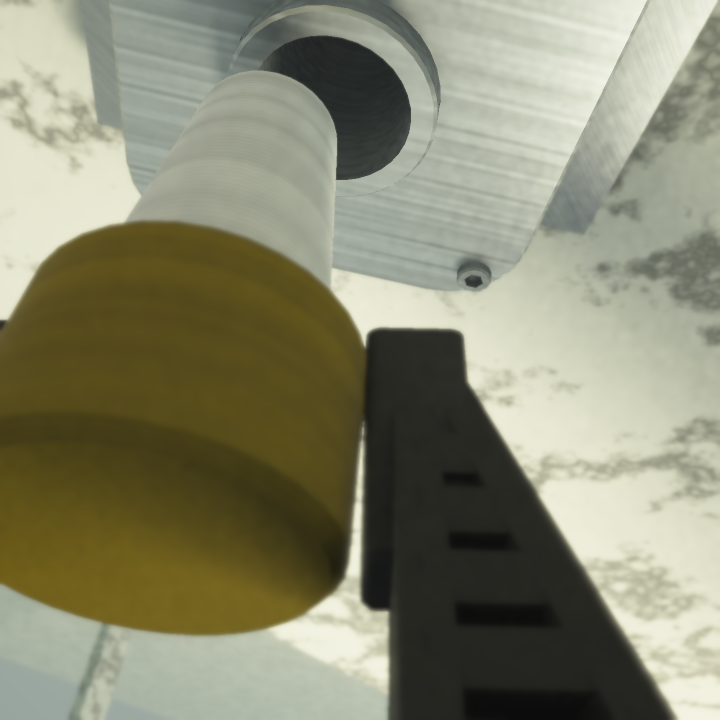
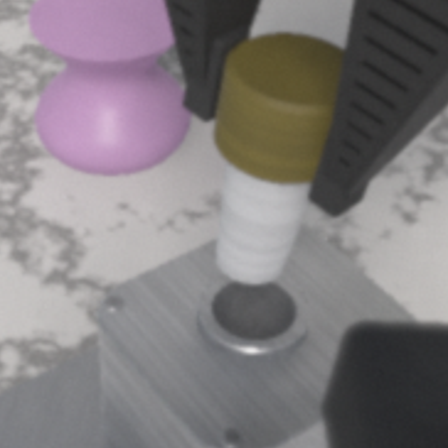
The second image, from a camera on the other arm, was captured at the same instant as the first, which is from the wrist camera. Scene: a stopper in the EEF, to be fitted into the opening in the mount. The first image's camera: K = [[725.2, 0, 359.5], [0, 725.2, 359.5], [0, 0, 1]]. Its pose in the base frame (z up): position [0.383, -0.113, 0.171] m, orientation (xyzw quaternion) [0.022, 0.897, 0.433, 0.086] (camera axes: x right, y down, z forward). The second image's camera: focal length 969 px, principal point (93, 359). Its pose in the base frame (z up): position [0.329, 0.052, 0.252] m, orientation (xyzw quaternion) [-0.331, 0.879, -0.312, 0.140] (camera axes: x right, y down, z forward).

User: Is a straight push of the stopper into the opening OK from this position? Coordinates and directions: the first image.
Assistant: Not yet. Tilt the stopper's rear end 5 degrees away from the viewer, pivoting on its leading end. Shift the stopper 5 mm to the right and 1 mm away from the viewer. Then push it straight in.
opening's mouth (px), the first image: (330, 114)
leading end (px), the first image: (267, 138)
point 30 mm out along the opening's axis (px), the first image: (272, 319)
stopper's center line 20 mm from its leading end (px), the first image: (226, 269)
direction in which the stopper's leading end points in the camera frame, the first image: [0.08, -0.73, 0.67]
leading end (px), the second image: (249, 259)
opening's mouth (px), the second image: (253, 308)
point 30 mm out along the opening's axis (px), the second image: (268, 198)
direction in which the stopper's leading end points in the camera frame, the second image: [-0.06, 0.65, 0.76]
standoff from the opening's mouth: 9 mm
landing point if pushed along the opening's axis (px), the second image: (246, 290)
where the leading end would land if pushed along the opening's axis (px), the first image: (285, 88)
